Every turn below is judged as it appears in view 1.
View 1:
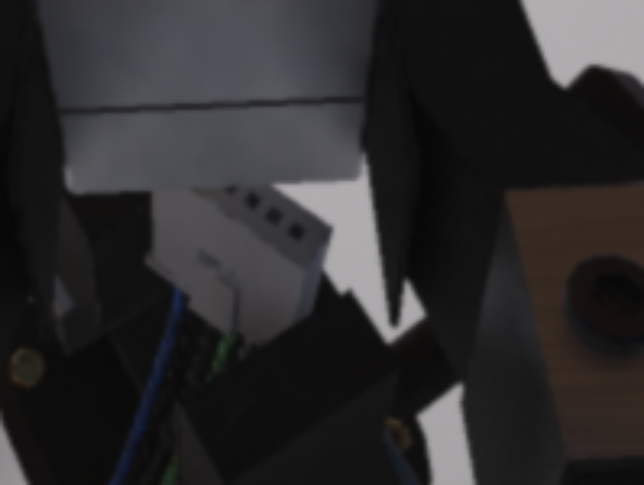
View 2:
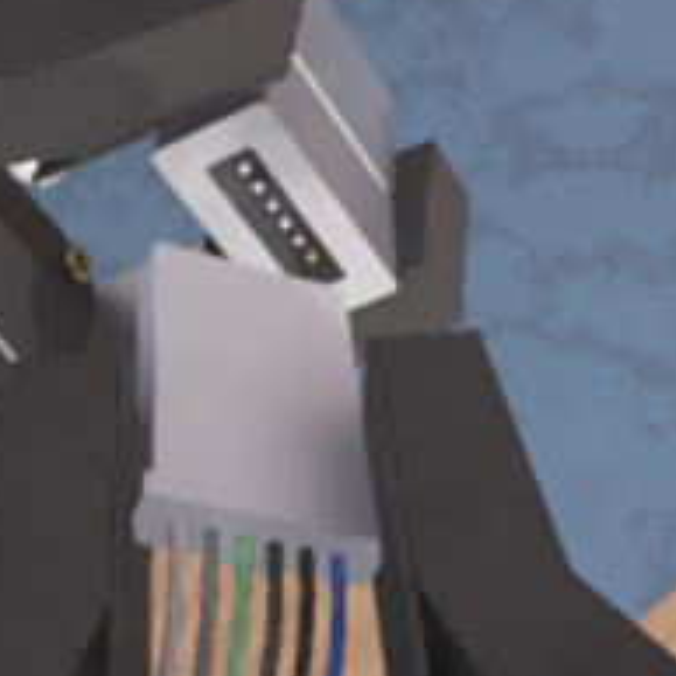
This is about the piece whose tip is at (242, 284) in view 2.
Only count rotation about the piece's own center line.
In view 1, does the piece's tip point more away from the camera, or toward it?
Toward

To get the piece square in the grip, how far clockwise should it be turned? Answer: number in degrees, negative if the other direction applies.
23
